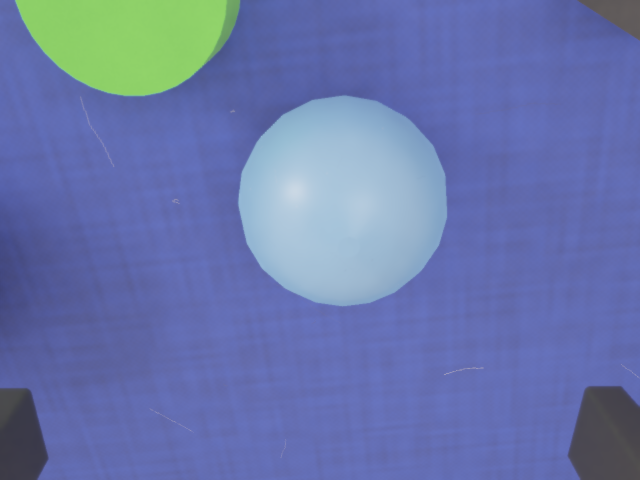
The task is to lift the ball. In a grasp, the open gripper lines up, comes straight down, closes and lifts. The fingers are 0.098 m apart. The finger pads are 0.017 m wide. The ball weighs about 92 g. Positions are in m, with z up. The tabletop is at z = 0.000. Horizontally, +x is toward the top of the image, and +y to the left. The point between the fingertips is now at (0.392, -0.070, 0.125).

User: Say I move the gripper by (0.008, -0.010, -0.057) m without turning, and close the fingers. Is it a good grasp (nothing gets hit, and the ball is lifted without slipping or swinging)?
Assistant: No.
